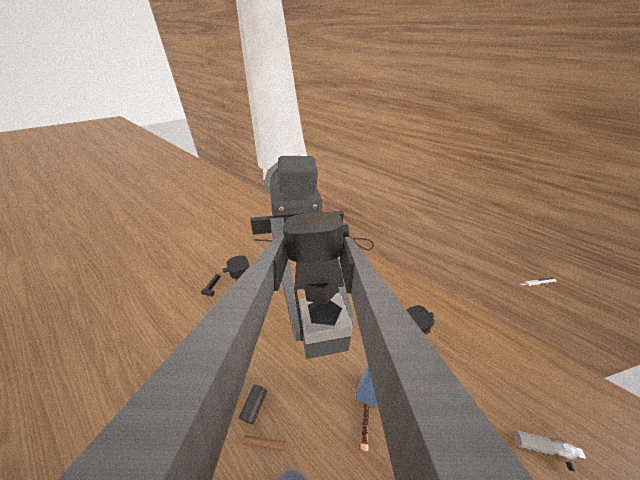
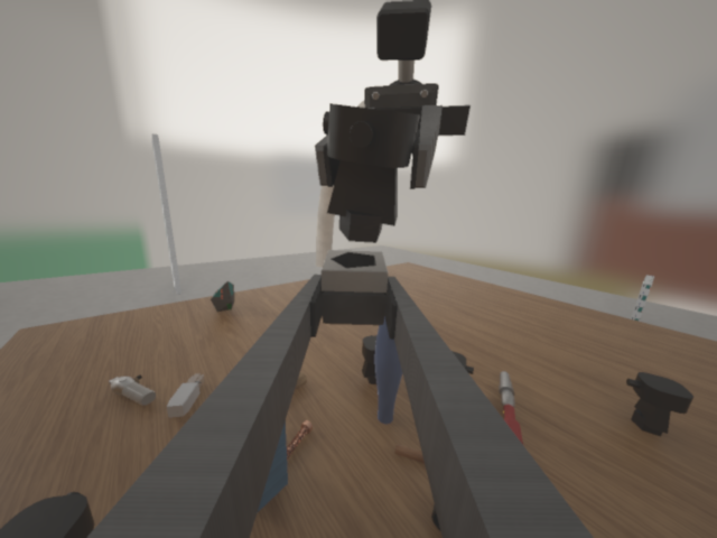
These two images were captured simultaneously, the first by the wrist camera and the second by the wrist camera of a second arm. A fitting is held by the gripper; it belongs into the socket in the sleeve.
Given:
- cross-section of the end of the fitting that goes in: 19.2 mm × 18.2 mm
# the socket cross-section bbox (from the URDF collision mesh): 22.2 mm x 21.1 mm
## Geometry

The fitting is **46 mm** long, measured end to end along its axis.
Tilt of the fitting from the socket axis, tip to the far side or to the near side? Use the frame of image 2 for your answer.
Far side
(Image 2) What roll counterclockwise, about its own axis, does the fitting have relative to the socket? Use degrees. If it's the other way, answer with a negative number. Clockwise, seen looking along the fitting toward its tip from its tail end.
-12
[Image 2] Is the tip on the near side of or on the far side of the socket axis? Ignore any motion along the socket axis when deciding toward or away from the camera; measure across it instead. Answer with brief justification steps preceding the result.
Image 2: tip at (360, 234), socket at (355, 259)
Image 1: tip at (320, 294), socket at (324, 311)
Let g be the gap along the axis, d the offset away from image 2's camera, and s the offset to the right in image 2
s ≈ 2.1 mm
In image 2 it looks 11.1 mm out along the axis: 0.94 g + 0.35 d = 11.1
In image 1 it looks 9.5 mm out along the axis: 0.62 g - 0.76 d - 0.2 s = 9.5
Solving: g = 12.8 mm, d = -2.6 mm
Answer: Near side
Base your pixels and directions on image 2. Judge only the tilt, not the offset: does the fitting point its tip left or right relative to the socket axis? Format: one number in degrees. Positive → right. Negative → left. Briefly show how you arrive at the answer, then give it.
Tip at (360, 234)
30 mm back along its center line: (370, 159)
If it were straight, that would be at (363, 158)
The difference has a component of 6.4 px right
At about 2.65 px/mm, that's 6.4 / 2.65 = 2.4 mm
Its tail end leans asin(2.4 / 30) = 5° that way, so its tip points left
Answer: -5
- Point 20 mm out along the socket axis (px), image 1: (325, 288)
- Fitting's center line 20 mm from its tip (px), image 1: (317, 265)
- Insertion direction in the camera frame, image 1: [-0.02, 0.83, 0.56]
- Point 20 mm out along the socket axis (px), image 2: (356, 216)
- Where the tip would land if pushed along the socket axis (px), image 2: (359, 261)
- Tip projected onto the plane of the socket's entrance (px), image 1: (320, 308)
